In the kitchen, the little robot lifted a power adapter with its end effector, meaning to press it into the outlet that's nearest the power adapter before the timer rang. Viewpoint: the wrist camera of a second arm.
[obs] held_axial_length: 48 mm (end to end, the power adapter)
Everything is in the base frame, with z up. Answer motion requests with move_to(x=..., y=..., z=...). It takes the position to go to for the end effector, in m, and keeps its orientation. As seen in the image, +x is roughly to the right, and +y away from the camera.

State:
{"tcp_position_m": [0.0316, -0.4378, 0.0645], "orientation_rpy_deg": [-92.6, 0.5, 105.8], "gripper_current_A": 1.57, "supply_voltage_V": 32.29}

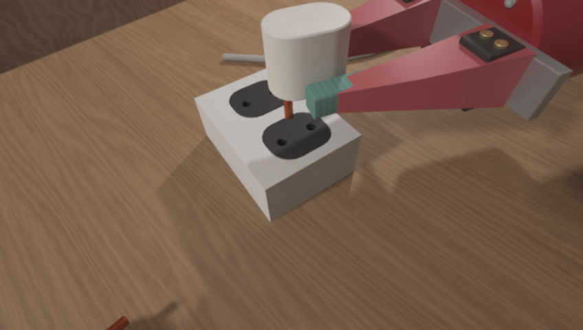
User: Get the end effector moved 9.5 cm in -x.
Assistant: move_to(x=-0.0634, y=-0.4378, z=0.0645)

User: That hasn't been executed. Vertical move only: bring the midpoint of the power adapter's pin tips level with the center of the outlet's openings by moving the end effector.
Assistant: move_to(x=0.0316, y=-0.4378, z=0.0534)

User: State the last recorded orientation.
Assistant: [-92.6, 0.5, 105.8]
